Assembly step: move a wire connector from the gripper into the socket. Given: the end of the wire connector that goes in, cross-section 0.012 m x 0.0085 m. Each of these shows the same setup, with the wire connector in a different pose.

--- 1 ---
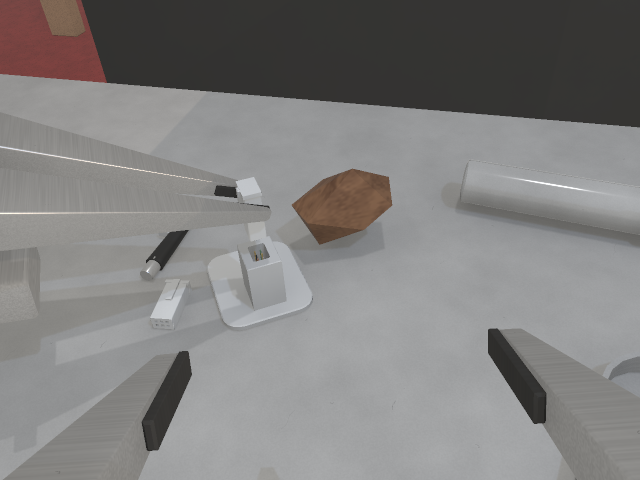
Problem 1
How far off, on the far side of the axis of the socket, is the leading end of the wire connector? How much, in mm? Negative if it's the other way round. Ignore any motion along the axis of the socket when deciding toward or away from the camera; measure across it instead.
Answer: 0

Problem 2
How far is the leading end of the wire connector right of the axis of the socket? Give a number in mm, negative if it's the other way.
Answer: 0

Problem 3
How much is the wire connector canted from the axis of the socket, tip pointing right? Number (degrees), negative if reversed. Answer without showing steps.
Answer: 0

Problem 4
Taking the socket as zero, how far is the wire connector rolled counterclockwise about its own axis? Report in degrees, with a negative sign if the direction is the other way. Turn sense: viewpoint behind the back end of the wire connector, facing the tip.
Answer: 0

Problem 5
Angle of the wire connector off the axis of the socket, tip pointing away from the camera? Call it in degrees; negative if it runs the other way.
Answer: 0

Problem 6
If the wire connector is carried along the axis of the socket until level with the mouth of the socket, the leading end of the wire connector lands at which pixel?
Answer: (258, 252)

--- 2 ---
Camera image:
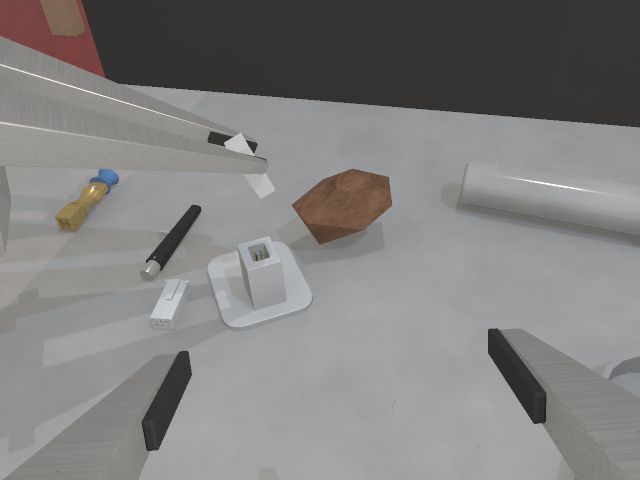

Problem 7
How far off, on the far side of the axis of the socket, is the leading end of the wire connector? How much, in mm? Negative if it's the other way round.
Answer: 1

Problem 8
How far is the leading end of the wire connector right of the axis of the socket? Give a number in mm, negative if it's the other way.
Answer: 7

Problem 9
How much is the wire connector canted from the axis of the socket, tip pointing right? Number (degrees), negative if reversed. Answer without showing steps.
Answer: 21

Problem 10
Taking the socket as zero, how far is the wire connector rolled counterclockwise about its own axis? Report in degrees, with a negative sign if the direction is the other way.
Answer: 0

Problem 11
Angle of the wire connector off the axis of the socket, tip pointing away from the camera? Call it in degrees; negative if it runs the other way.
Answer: 4

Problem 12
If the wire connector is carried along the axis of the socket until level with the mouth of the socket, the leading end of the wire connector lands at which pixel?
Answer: (272, 248)

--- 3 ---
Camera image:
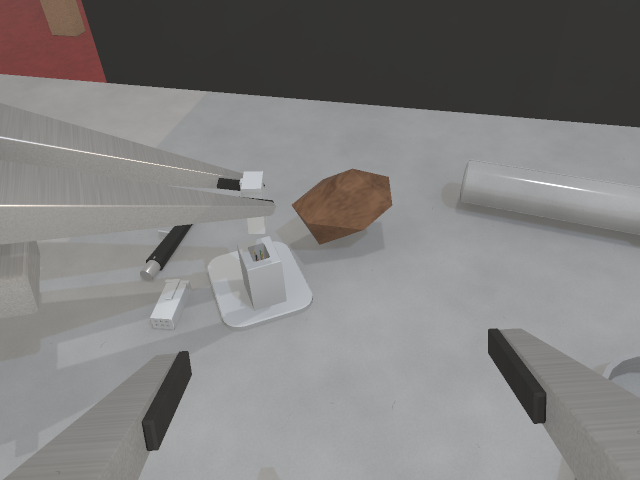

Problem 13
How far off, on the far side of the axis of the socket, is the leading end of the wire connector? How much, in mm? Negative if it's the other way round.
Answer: -1

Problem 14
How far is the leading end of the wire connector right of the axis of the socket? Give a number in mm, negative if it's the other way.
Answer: 2

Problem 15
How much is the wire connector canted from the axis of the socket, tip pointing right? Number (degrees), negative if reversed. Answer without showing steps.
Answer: -1

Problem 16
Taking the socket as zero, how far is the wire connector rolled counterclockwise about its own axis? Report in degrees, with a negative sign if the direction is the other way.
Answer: -20

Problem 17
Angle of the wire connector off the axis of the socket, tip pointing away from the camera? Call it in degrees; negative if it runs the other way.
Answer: 2

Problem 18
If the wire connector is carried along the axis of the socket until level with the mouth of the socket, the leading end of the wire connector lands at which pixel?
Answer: (262, 253)

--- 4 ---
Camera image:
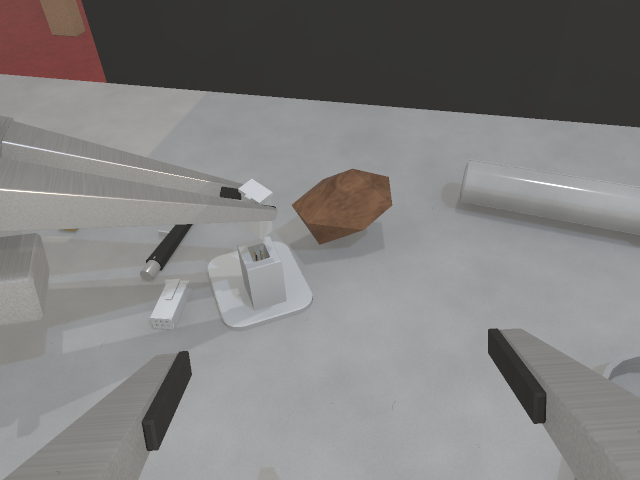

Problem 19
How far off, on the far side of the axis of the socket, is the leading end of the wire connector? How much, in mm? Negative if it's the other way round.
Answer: 3

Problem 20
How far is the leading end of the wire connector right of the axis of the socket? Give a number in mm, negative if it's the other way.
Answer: 2

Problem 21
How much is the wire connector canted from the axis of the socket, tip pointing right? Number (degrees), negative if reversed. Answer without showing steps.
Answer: -2

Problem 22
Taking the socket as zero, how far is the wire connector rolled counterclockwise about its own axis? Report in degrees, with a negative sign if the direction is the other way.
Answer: 30

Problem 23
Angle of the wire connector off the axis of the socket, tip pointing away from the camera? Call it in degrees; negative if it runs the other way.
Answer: 11

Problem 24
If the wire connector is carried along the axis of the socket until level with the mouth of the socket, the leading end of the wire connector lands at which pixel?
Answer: (261, 247)

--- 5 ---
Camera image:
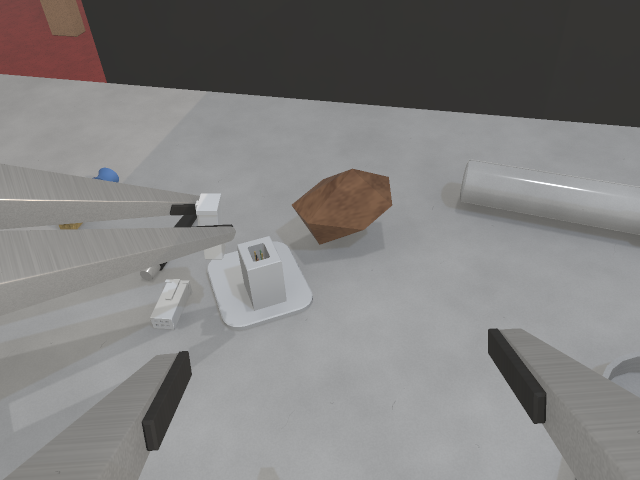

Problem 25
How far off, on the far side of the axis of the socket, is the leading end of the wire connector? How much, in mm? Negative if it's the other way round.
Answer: -14

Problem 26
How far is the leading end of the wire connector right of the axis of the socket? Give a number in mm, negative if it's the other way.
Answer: -20

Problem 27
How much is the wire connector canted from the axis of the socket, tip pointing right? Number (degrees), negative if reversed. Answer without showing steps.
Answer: -3

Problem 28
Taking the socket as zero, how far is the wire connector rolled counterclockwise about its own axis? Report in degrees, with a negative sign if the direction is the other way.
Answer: -20

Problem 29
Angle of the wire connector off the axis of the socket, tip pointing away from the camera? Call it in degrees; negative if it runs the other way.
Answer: -1

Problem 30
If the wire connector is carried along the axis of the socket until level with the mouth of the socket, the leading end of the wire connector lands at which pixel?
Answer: (221, 278)

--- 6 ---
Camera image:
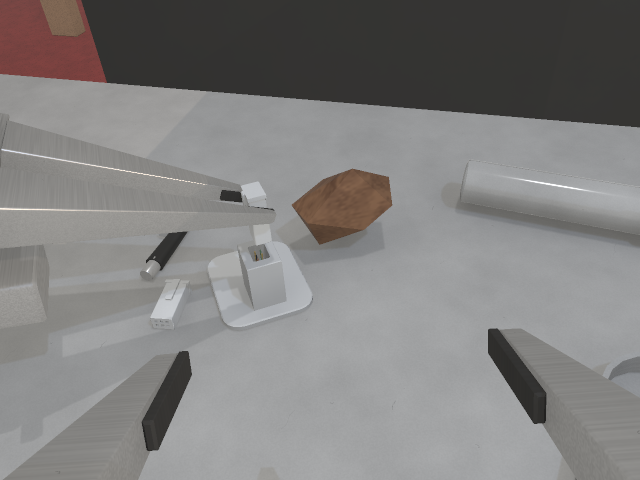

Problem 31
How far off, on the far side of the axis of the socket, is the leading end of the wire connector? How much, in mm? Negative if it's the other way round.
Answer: 0

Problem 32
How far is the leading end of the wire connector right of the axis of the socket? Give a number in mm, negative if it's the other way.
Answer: 2

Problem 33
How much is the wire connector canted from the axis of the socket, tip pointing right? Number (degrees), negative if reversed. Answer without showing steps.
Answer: 1

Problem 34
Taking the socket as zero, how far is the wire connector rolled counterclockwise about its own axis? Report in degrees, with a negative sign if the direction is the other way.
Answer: 0

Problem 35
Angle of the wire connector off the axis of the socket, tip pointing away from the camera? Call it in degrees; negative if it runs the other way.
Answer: -4

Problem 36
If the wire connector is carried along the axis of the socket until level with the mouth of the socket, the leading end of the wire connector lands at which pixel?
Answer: (263, 251)

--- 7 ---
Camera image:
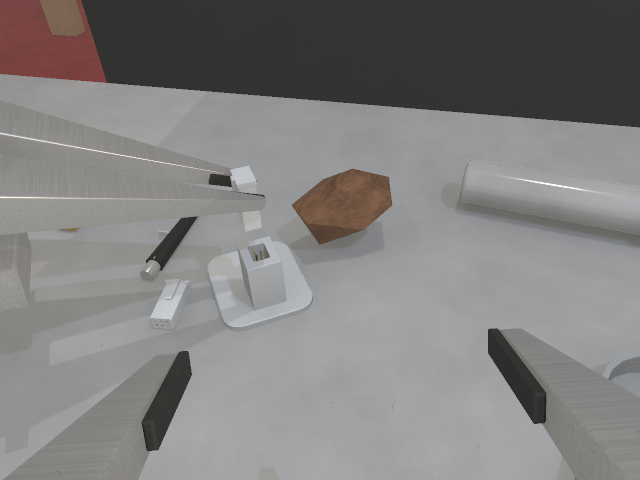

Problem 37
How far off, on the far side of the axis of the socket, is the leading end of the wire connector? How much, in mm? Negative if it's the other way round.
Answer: 0

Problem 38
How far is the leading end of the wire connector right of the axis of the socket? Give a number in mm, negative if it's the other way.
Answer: -2

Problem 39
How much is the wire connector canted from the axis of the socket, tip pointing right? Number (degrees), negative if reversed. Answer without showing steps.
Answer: 0

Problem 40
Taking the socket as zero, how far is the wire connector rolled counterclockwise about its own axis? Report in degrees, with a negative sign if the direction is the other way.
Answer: 0

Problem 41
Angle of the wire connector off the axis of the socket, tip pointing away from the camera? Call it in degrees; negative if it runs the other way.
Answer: 0

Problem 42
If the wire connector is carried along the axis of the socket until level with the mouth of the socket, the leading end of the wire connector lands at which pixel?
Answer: (255, 253)

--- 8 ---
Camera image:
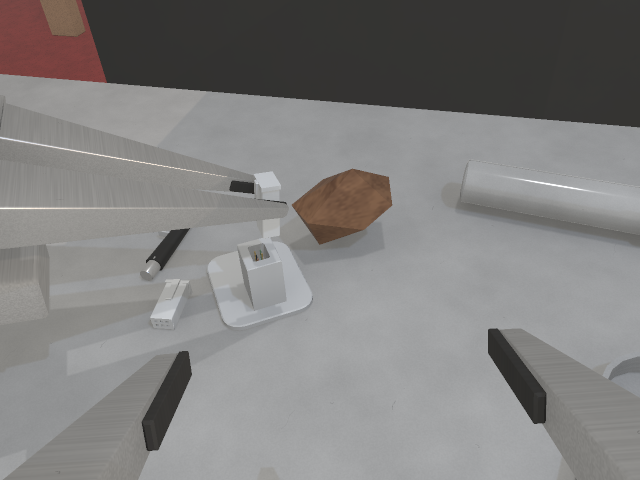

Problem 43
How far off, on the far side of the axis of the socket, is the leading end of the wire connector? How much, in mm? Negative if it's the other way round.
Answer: -9

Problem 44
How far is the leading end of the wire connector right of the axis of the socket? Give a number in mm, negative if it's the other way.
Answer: 6

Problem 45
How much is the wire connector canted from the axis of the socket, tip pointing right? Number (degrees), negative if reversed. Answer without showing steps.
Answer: -5

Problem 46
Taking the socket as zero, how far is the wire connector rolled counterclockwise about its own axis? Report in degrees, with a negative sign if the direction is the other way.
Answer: 0

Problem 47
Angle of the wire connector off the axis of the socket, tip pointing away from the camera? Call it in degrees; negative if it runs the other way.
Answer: -4

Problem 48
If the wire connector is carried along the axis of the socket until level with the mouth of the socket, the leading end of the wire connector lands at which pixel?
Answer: (272, 261)
